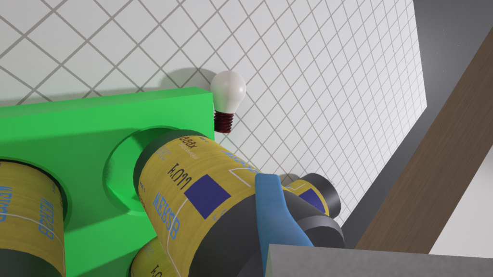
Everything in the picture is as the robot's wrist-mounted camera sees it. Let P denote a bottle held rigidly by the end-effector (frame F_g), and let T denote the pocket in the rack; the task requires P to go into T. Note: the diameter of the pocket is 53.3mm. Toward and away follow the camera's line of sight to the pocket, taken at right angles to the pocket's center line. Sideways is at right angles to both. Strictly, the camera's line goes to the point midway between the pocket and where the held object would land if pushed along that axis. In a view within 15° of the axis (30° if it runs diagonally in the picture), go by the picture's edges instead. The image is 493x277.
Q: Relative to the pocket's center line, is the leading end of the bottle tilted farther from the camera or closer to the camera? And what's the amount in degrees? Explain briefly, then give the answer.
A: If it were straight, the bottle would be seen about 33° from end-on
It's seen about 31° from end-on
Its tail end leans 33 - 31 = 2° closer to the camera, so its leading end points farther from the camera
Answer: farther, 2°
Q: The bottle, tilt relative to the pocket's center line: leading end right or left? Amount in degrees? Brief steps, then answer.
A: Leading end at (178,170)
50 mm back along its center line: (221,217)
If it were straight, that would be at (223,218)
The difference has a component of 0.7 px left
At about 2.53 px/mm, that's 0.7 / 2.53 = 0.3 mm
Its tail end leans asin(0.3 / 50) = 0° that way
Answer: 0°
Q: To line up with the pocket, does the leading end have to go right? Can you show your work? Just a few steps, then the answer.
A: Leading end at (178,170), pocket at (157,172)
Gap along the axis ≈ 11.5 mm
Pushed straight in, it lands at (171,162)
Its miss has a component of 17.0 px right
Scale that way ≈ 1.79 px/mm
Offset = 17.0 / 1.79 = 9.5 mm
Answer: no
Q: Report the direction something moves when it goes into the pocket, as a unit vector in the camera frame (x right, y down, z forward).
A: [-0.57, -0.31, 0.76]
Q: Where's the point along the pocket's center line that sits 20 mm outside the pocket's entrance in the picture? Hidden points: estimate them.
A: (169,188)
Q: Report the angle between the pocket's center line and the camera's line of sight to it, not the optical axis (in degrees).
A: 30°
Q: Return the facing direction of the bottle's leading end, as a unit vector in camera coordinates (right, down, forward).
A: [-0.56, -0.30, 0.78]
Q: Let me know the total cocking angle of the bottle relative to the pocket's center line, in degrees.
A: 1°
